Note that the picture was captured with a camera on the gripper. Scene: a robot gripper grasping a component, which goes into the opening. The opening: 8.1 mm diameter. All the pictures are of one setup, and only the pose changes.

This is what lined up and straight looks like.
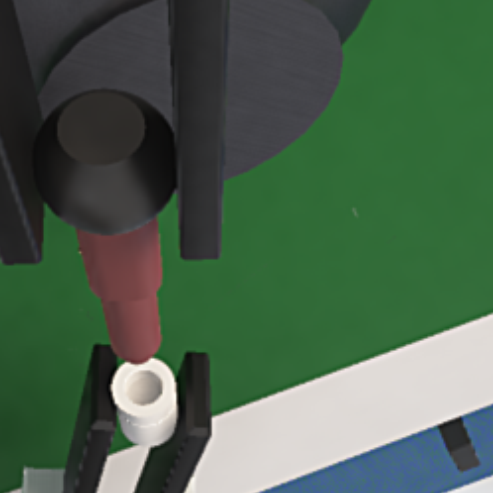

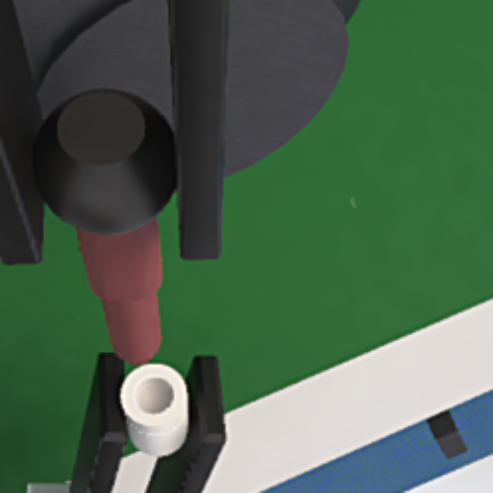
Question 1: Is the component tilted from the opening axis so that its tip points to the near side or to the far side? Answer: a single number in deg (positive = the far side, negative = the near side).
0
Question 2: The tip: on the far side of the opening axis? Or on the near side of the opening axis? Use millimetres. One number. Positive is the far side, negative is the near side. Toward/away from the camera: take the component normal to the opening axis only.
4.7
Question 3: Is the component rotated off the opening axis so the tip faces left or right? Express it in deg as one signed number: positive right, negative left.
0
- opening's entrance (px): [153, 394]
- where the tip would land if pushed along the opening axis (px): [141, 375]

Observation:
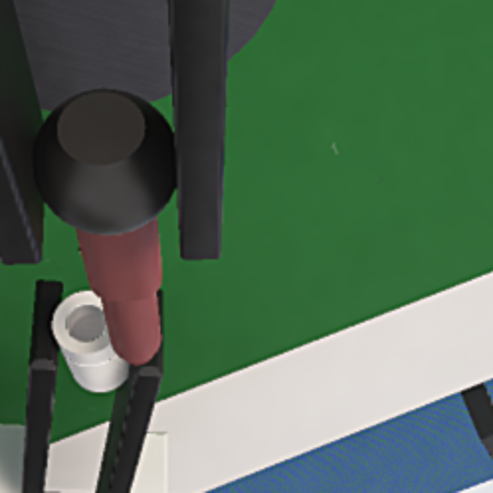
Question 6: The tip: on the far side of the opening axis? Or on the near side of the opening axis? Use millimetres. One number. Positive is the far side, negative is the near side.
-9.1
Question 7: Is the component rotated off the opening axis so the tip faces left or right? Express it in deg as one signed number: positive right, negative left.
-2
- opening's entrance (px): [86, 322]
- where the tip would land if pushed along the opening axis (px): [137, 349]

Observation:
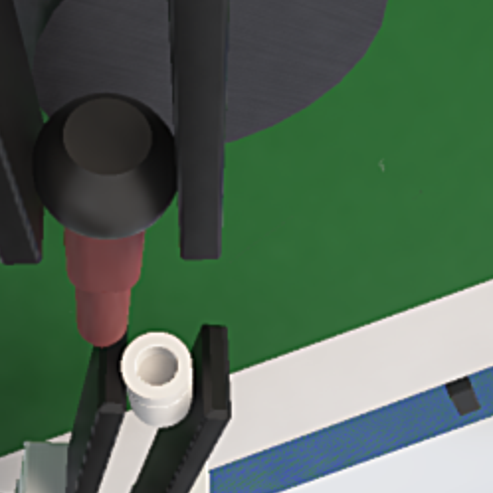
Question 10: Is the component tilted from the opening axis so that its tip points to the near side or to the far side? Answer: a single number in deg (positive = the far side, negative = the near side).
2
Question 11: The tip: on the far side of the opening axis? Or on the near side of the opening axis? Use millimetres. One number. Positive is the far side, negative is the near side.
9.4
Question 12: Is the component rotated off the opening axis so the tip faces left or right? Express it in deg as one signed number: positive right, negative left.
-6
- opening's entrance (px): [156, 365]
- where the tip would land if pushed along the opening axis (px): [102, 331]

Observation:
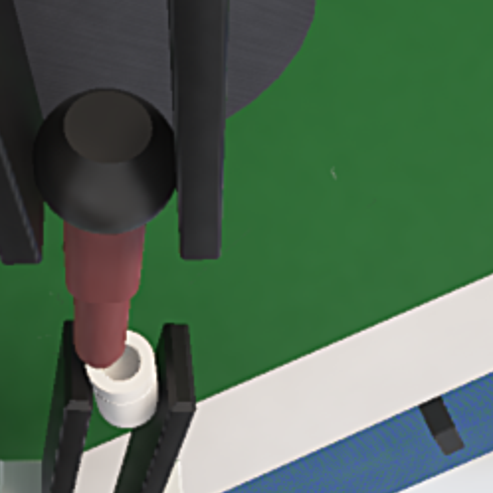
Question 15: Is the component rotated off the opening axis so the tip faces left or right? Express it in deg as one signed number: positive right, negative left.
-6
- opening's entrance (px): [120, 361]
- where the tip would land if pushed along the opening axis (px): [102, 363]

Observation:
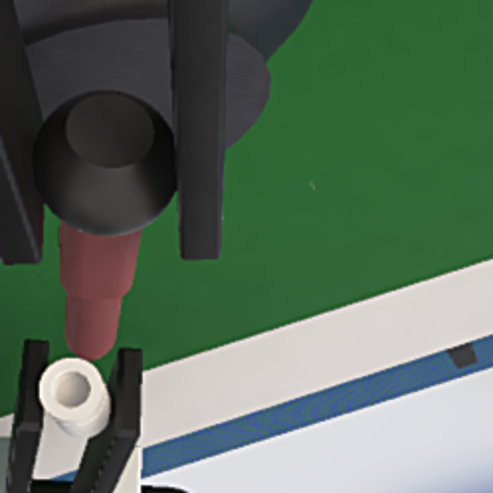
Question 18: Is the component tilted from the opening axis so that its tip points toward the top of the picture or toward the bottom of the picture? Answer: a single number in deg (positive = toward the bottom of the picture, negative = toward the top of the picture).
6
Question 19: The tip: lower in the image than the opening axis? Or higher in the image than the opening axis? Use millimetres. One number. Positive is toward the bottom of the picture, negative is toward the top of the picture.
-4.1
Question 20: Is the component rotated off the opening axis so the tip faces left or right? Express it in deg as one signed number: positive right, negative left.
-8
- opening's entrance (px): [71, 388]
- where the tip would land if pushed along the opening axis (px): [100, 370]

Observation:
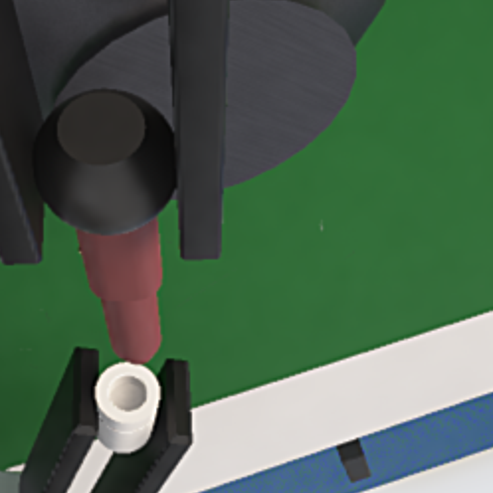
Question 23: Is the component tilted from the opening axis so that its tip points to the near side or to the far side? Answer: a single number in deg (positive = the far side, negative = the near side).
1
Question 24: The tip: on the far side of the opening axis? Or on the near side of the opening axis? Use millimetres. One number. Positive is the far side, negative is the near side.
1.9
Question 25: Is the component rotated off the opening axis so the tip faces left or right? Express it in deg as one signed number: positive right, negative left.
7
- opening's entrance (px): [127, 392]
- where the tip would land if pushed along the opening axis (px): [132, 384]

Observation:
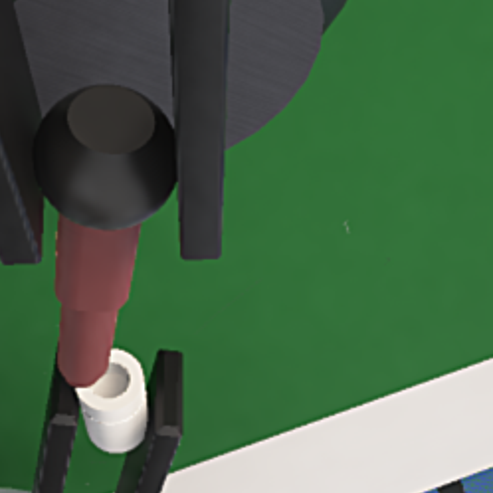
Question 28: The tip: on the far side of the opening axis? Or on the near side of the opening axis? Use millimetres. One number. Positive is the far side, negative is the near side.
-0.8
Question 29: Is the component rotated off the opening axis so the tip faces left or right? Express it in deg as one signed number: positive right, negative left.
-9
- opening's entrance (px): [109, 379]
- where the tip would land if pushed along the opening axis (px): [86, 388]
